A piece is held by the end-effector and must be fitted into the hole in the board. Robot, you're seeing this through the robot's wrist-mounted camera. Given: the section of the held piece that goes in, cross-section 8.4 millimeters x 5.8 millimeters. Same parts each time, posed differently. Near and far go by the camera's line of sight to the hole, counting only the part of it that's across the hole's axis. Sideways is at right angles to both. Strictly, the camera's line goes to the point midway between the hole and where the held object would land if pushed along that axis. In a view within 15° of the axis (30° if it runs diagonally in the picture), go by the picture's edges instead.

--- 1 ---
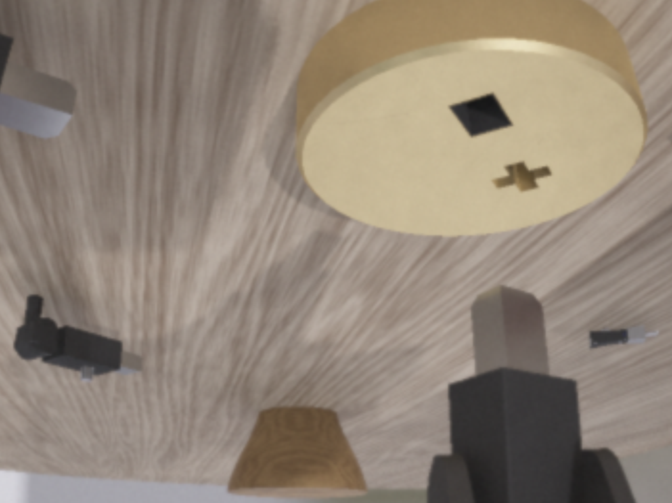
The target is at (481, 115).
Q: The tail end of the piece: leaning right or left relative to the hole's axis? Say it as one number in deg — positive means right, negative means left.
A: 0
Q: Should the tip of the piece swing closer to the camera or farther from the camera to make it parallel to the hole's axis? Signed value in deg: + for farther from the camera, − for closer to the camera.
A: 0

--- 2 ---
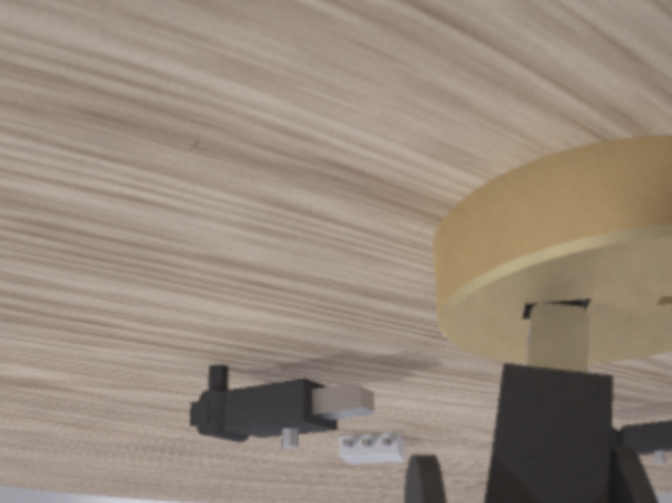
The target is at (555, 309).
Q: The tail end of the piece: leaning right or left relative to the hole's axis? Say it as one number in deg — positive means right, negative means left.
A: -8
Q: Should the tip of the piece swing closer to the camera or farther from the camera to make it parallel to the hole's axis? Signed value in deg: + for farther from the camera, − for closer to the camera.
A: -18

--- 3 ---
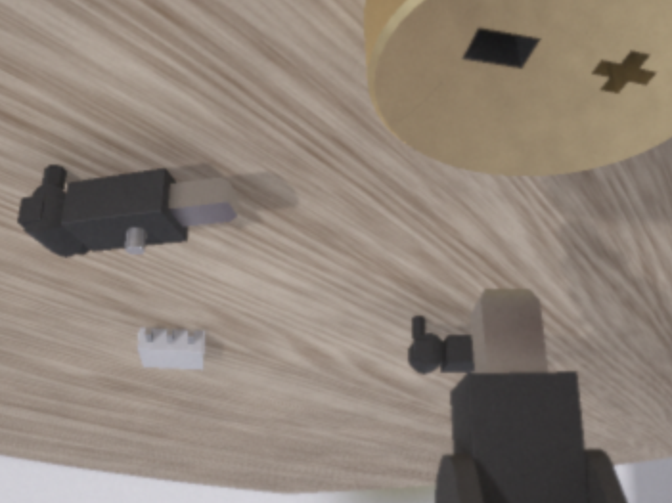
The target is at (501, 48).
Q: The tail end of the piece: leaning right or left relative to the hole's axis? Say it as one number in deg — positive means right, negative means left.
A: 1
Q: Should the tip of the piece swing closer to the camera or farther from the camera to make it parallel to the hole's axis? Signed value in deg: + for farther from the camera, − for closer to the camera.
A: -1

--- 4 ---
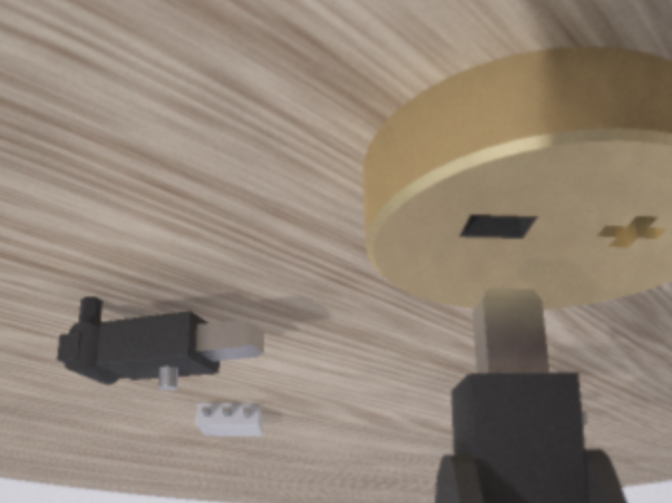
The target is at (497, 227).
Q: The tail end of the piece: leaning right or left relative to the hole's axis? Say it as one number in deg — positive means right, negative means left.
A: 0
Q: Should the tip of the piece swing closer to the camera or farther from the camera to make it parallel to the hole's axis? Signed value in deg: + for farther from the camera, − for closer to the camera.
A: 0

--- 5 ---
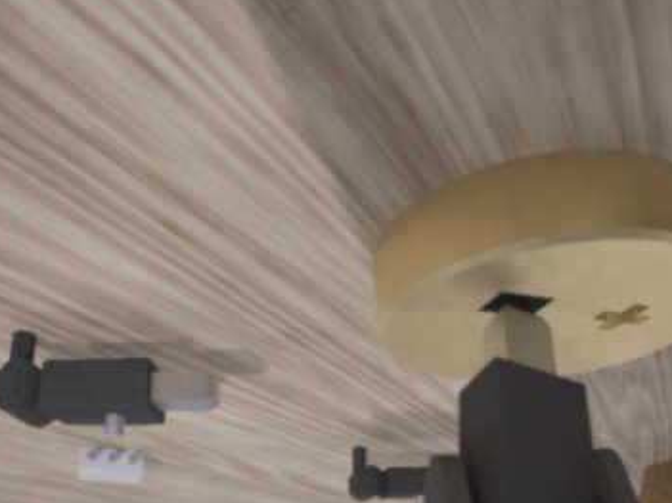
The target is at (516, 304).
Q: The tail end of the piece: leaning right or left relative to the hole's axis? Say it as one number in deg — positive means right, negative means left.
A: -2
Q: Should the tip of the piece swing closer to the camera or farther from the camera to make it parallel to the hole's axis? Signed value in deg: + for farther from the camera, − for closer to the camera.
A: -18

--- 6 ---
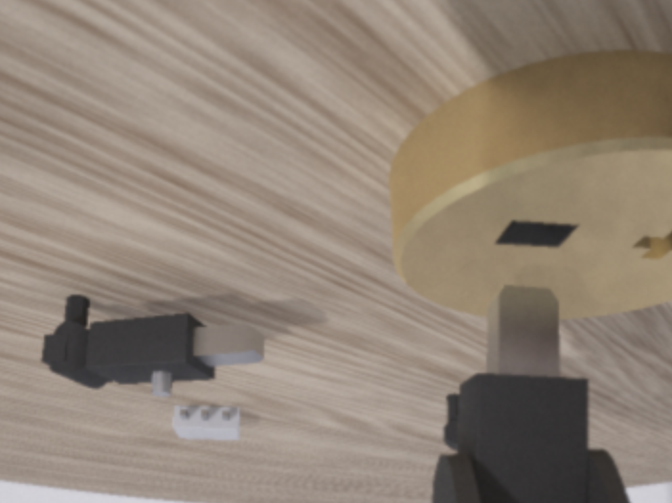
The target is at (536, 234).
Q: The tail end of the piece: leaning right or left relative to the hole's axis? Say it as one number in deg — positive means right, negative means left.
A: -5
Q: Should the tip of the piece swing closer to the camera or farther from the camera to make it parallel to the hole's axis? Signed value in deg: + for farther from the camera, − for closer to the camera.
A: 3

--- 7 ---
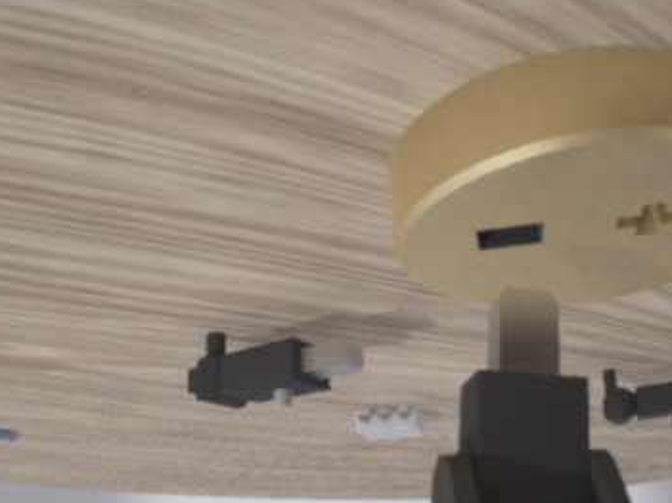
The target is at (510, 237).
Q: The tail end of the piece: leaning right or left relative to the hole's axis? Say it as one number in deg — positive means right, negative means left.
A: -6

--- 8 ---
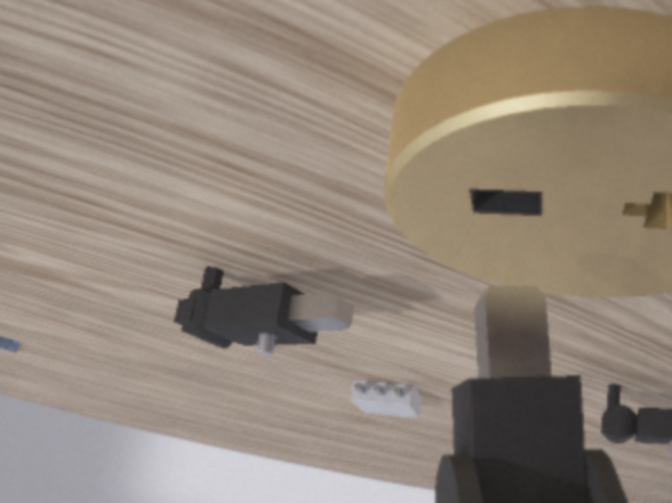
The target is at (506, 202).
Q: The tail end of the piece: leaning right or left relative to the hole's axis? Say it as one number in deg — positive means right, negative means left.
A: 9
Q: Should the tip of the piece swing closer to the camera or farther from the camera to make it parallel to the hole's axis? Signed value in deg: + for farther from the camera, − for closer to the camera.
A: 6
